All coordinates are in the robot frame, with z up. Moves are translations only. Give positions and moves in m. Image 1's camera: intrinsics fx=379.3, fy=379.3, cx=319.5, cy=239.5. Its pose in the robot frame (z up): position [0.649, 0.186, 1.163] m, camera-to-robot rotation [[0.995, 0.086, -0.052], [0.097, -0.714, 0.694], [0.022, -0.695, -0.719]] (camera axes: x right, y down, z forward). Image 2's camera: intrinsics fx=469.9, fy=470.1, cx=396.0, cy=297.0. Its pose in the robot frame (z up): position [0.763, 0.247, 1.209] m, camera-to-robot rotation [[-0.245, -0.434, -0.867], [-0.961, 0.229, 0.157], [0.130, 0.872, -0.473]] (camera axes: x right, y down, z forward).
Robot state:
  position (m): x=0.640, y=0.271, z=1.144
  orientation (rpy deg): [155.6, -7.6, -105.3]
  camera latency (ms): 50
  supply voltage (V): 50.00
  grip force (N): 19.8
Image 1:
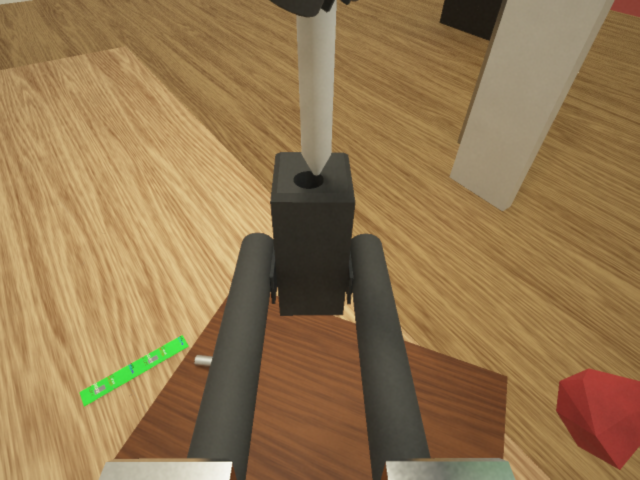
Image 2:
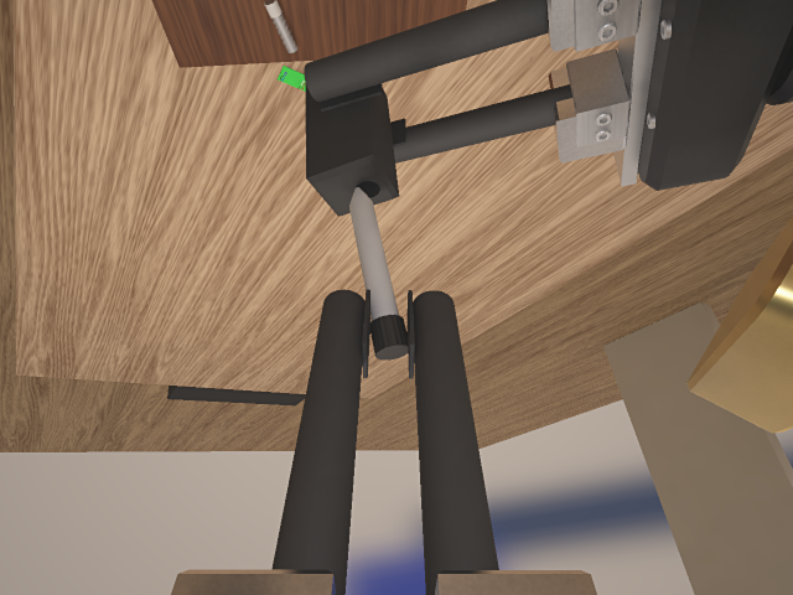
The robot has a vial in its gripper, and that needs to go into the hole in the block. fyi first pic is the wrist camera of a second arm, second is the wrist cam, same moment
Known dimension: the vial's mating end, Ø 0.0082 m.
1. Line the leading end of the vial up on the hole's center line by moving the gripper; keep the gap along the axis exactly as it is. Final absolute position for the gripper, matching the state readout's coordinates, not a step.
x=0.638, y=0.268, z=1.144
